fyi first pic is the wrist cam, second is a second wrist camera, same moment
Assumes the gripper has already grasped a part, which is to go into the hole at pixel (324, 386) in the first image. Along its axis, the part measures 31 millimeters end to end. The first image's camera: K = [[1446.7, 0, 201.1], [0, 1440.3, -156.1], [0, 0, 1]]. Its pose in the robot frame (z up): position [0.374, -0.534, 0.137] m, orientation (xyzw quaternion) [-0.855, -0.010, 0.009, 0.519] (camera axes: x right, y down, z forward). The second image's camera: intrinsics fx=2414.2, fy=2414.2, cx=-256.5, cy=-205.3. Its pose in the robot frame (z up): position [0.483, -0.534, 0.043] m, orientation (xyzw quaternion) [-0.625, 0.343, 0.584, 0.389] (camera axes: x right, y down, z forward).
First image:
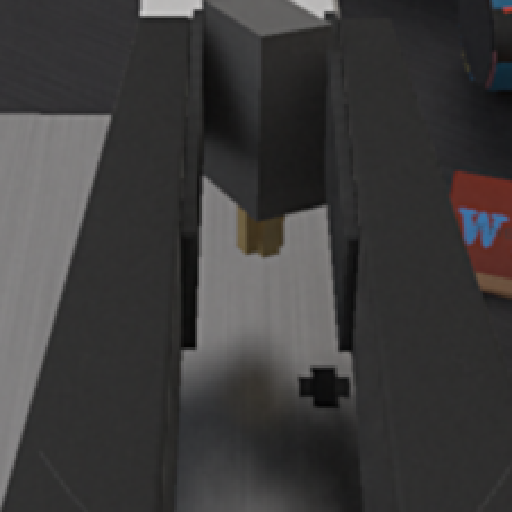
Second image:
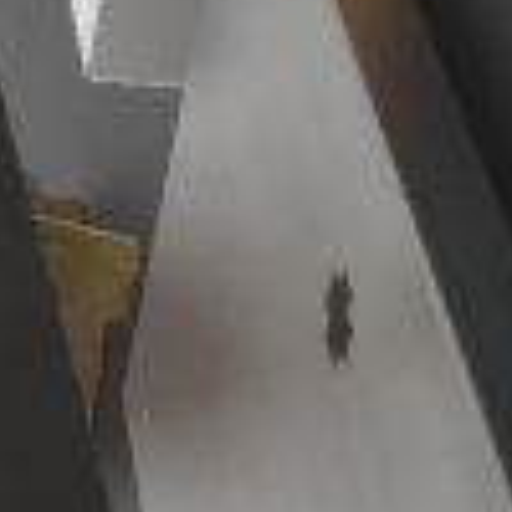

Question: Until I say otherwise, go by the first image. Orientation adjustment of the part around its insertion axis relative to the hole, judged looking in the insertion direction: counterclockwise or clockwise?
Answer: clockwise
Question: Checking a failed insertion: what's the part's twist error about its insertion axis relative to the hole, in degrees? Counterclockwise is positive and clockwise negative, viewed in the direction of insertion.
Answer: 29°
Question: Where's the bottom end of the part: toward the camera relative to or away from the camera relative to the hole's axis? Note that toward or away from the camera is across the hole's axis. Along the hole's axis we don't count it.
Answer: Away
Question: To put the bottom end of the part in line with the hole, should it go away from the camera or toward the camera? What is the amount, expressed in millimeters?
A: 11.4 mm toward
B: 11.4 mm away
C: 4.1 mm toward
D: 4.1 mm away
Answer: A
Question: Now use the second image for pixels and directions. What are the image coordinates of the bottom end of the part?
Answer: (131, 280)
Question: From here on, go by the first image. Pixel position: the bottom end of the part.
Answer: (260, 246)
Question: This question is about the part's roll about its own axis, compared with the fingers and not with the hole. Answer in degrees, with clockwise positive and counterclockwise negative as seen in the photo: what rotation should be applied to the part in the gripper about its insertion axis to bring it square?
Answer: +29°
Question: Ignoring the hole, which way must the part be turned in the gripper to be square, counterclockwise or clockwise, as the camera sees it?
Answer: It must be turned clockwise in the gripper.
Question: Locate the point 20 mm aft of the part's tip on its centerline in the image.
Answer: (263, 95)
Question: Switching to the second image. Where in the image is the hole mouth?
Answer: (338, 318)
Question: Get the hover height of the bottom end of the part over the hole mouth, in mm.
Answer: 10.8
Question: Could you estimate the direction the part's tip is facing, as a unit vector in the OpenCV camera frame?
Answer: [0.96, 0.21, -0.21]
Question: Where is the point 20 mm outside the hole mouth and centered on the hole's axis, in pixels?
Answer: (29, 292)
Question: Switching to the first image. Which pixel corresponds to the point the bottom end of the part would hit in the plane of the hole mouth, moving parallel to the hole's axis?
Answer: (259, 311)
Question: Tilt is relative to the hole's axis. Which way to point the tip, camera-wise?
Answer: Away from the camera.
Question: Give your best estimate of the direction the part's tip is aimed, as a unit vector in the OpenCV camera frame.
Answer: [-0.01, 0.98, 0.22]
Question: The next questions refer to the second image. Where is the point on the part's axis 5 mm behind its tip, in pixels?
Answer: (61, 262)
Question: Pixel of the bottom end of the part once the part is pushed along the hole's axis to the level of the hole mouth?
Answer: (284, 293)
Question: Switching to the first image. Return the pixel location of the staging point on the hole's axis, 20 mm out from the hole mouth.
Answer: (330, 260)
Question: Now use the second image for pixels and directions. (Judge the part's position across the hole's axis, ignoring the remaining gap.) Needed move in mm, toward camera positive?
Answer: 14.1 mm
